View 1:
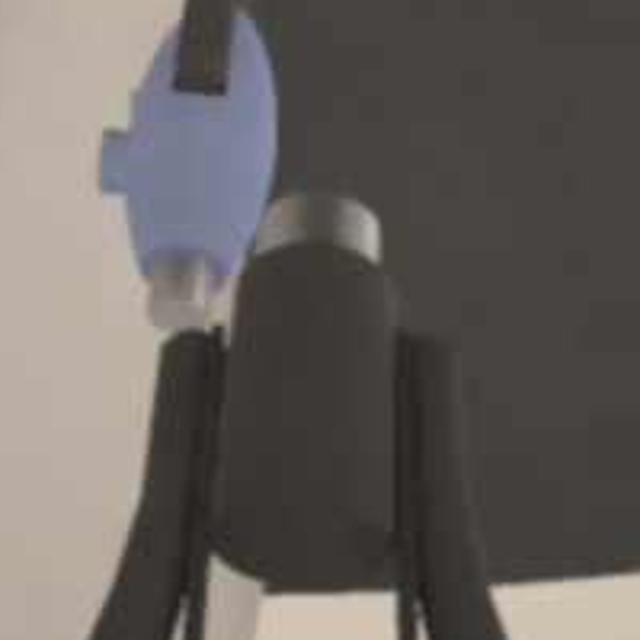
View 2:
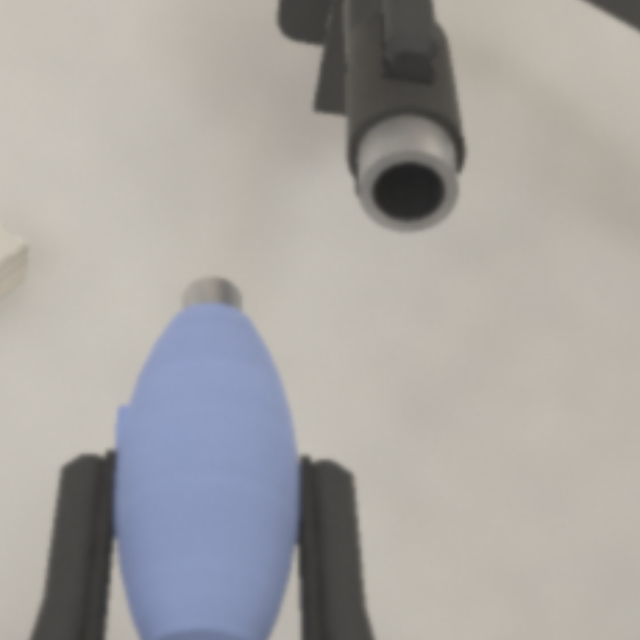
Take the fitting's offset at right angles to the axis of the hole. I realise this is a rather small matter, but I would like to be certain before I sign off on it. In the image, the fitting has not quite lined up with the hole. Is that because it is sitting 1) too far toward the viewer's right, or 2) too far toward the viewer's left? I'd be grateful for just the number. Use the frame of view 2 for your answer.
2
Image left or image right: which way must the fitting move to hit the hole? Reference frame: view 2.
Image right
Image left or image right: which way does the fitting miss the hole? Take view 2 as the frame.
Image left
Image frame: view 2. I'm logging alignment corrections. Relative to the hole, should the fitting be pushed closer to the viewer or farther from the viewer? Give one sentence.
It should be pushed closer to the viewer.
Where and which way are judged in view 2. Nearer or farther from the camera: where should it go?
nearer
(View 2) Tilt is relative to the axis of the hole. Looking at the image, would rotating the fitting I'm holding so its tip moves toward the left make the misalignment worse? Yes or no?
Yes
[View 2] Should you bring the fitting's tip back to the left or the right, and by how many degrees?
The right, 5°
